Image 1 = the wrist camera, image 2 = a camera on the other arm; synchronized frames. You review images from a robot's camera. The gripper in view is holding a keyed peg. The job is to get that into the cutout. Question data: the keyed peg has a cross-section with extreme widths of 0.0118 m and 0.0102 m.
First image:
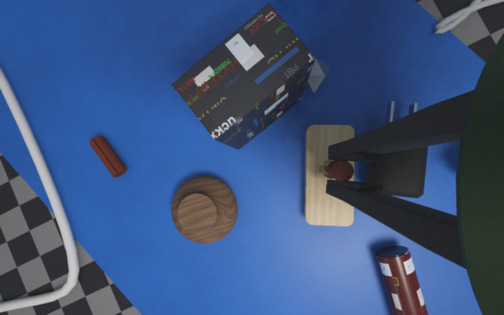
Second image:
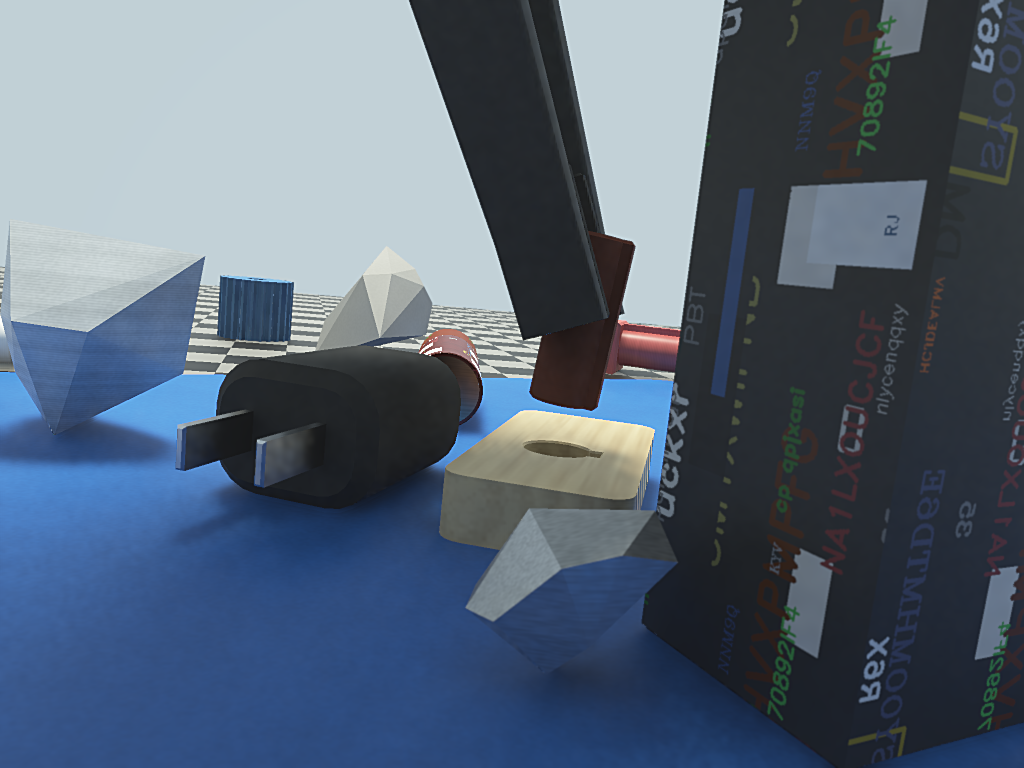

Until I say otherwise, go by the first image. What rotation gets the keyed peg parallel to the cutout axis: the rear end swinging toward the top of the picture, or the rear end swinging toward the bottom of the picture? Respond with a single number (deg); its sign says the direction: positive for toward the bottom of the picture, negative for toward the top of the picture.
-1
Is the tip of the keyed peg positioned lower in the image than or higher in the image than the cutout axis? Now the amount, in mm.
0 mm
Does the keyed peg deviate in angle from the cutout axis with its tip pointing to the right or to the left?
Right
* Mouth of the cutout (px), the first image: [331, 168]
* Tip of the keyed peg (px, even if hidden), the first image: [336, 169]
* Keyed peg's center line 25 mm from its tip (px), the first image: [341, 170]
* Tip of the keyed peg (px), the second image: [557, 401]
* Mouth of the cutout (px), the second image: [557, 448]
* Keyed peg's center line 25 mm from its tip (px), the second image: [590, 256]
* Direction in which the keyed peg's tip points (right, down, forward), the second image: [-0.21, 0.97, 0.14]
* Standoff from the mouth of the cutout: 8 mm
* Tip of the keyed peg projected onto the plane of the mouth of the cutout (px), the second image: [552, 447]
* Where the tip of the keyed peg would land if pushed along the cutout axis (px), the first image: [333, 168]
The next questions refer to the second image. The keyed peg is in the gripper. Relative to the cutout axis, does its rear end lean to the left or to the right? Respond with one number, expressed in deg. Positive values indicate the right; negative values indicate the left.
6
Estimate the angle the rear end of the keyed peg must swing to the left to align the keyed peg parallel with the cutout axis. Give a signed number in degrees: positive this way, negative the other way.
6
